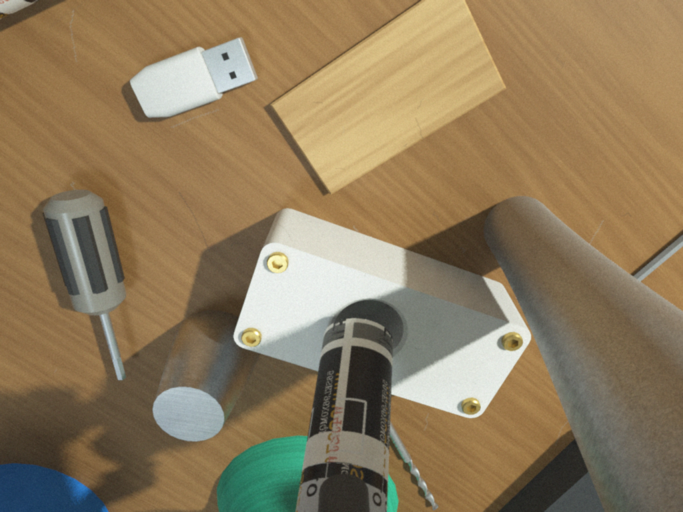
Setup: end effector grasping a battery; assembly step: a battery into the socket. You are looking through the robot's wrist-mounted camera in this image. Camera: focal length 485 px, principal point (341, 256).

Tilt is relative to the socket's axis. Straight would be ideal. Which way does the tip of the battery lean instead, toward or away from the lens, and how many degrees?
Toward the lens, 19°
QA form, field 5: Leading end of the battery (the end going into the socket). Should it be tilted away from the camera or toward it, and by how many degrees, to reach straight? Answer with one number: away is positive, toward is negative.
19°
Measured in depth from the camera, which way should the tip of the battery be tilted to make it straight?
Away from the camera
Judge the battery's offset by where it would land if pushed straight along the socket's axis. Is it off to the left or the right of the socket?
left
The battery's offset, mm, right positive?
-3.2 mm
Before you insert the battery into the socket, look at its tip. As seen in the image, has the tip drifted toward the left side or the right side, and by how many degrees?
The right side, 6 degrees
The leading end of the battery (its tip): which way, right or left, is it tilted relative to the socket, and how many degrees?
Right, 6°
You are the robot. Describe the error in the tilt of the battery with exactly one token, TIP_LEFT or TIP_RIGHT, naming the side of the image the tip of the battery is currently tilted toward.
TIP_RIGHT
